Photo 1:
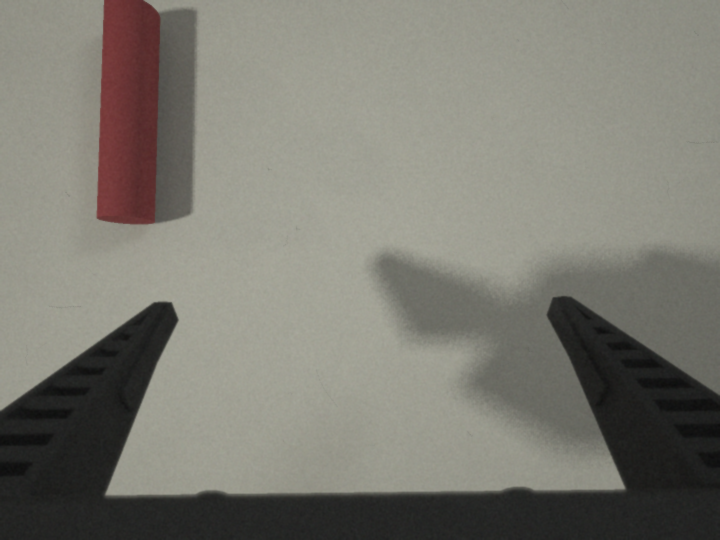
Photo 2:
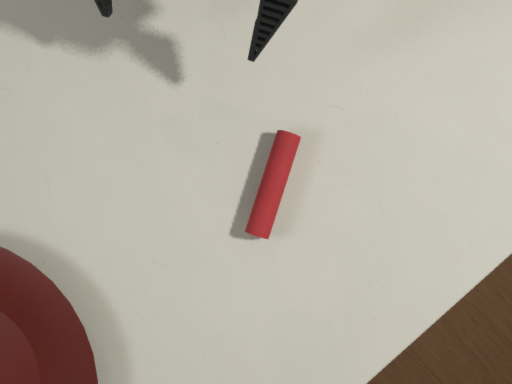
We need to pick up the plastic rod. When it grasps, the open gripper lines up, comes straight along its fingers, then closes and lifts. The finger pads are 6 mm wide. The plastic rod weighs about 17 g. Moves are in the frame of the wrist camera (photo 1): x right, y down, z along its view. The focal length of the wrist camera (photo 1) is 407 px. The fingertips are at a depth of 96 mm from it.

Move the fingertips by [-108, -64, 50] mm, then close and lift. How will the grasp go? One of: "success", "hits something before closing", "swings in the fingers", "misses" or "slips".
success

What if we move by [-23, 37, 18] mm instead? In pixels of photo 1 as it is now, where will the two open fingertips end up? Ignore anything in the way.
[121, 436] and [436, 432]

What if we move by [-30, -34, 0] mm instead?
[50, 168] and [422, 163]

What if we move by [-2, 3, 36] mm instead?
[219, 308] and [490, 304]

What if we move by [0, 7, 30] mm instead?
[219, 325] and [503, 321]

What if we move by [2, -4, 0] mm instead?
[186, 292] and [559, 287]

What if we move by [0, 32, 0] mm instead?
[175, 444] and [549, 439]
